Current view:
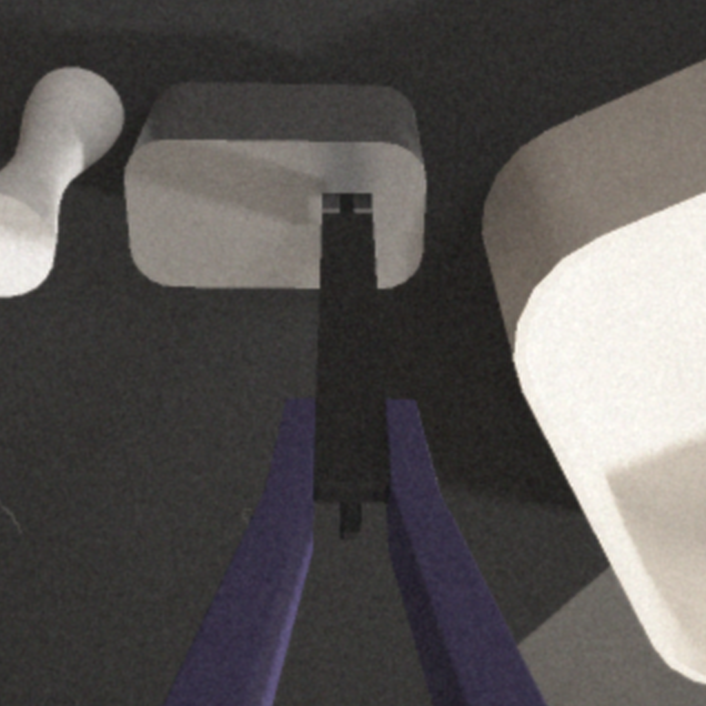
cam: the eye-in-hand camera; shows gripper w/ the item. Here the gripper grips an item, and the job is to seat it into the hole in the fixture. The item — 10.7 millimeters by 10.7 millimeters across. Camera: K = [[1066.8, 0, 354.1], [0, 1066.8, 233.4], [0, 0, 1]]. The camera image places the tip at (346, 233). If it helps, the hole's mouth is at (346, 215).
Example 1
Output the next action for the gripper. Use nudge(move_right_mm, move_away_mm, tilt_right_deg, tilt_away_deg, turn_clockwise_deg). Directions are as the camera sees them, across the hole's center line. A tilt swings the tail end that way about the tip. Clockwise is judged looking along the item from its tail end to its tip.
nudge(0.0, 0.1, 0, 0, 0)
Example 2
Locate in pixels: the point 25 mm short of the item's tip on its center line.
(347, 293)
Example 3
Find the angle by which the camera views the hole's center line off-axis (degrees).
26
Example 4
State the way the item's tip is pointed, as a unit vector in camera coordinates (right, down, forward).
[-0.01, -0.46, 0.89]
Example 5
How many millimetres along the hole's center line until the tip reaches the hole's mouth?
8.5 mm
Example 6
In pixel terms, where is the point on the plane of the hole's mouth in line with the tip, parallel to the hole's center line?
(346, 215)
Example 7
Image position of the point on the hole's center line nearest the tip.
(346, 233)
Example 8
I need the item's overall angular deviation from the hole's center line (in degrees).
0
